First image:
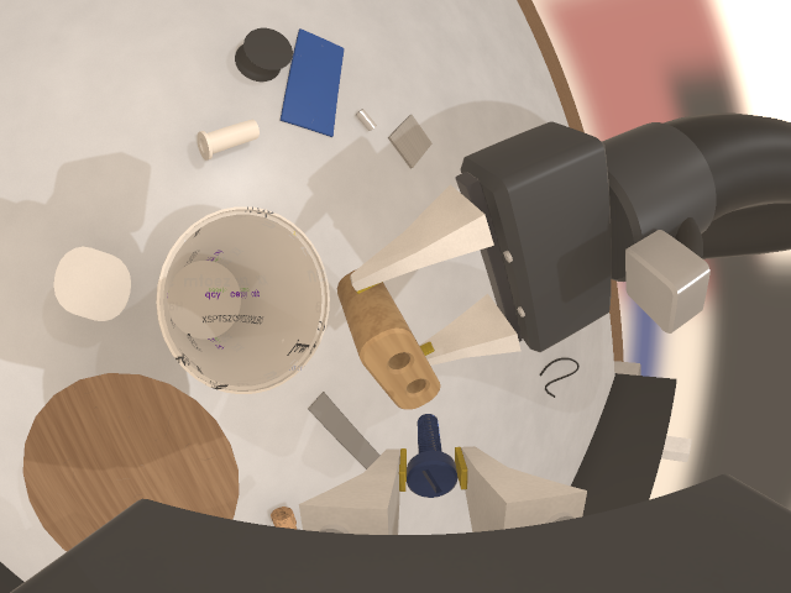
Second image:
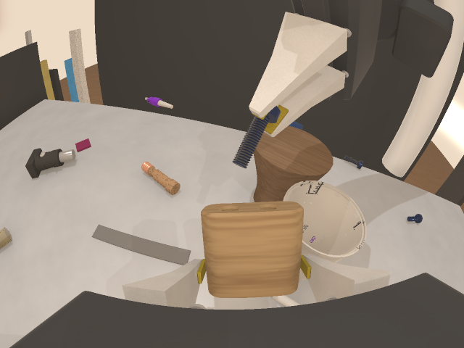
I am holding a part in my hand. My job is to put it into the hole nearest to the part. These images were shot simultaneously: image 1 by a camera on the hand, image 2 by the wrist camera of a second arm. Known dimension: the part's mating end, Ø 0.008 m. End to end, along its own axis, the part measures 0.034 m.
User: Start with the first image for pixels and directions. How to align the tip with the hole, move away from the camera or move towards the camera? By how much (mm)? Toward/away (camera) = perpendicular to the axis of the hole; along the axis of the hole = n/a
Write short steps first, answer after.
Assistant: The first image: tip at [427, 421], hole at [417, 388]
The second image: tip at [239, 165], hole at [229, 208]
Let g be the gap along the axis, d the offset away from the first image's camera, and s the offset to the right in the first image
s ≈ -2.2 mm
In the first image it looks 13.2 mm out along the axis: 0.79 g + 0.61 d + 0.01 s = 13.2
In the second image it looks 5.5 mm across the axis (right is positive): -0.99 d - 0.16 s = 5.5
Solving: g = 20.8 mm, d = -5.2 mm
So: 5.2 mm away
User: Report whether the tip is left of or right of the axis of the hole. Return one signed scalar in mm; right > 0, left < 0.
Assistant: -2.2
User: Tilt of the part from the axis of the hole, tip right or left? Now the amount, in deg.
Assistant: 11° right
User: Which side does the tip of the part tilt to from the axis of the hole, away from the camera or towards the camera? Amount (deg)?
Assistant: 27° away
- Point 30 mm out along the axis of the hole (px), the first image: [445, 444]
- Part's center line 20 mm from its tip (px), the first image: [430, 454]
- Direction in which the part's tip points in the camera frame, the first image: [0.04, -0.24, 0.97]
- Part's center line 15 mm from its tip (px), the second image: [252, 137]
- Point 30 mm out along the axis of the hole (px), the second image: [226, 146]
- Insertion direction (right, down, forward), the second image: [0.04, 0.99, 0.12]
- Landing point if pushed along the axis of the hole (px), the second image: [240, 207]
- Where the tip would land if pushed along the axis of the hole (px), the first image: [409, 383]
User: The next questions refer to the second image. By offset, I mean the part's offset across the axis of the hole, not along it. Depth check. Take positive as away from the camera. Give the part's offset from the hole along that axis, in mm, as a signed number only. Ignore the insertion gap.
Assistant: +1.5
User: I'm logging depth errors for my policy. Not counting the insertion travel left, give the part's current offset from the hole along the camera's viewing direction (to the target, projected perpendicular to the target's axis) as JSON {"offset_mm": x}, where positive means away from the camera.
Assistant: {"offset_mm": 1.5}
